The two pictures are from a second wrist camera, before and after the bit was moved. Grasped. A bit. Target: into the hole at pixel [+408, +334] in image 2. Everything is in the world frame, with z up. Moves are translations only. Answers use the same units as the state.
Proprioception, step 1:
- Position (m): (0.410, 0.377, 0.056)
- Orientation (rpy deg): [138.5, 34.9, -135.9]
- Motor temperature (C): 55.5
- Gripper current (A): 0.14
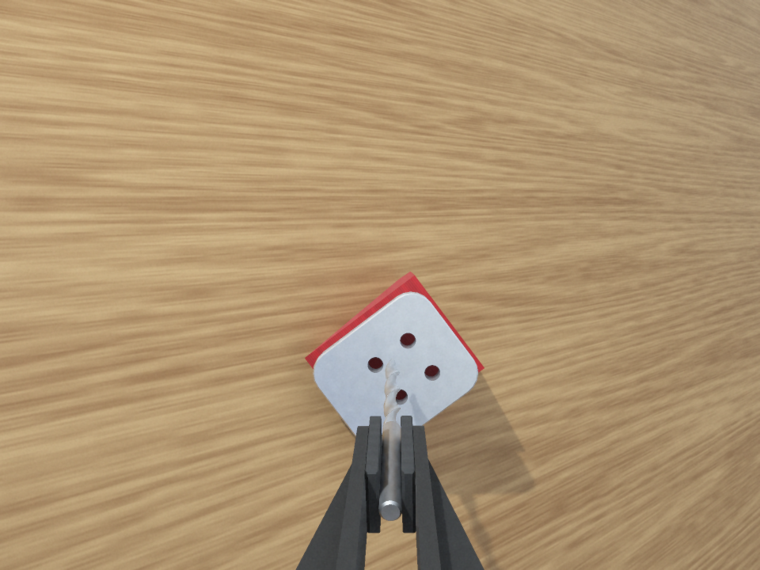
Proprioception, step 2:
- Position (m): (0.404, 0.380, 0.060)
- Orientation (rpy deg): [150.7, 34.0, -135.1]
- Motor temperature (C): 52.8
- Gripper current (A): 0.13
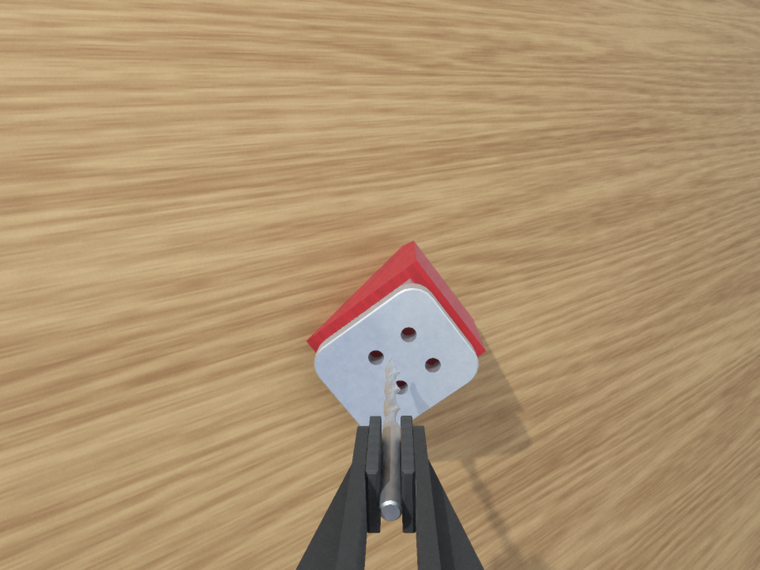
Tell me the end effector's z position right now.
0.060 m
